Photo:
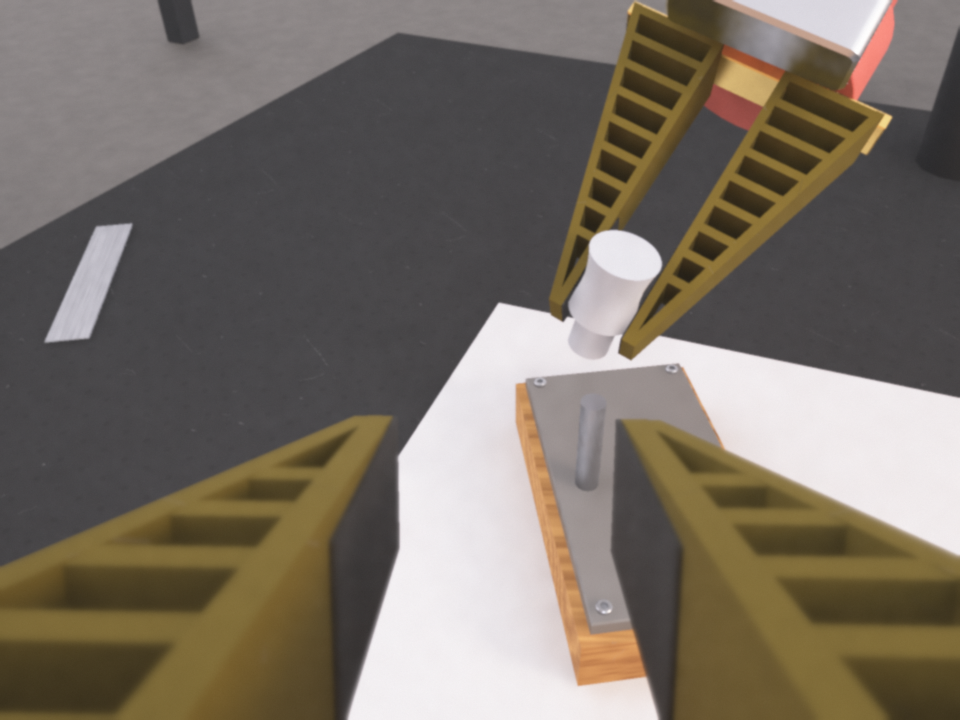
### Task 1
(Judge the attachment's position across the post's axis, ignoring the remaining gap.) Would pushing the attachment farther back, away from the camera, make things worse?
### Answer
Yes
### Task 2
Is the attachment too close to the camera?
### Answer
No.
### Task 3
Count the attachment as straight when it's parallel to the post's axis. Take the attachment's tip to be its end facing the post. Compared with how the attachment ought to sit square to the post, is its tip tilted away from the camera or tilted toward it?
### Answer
Away from the camera
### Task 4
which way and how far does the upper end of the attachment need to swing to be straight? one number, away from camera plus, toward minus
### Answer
+7°
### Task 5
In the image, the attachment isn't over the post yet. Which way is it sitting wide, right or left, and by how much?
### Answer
Left, 3.6 mm
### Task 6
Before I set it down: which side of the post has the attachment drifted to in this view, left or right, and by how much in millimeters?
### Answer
Left, 3.6 millimeters
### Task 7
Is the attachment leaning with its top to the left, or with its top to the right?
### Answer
Top to the right
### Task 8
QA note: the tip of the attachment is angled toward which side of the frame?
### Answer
Left
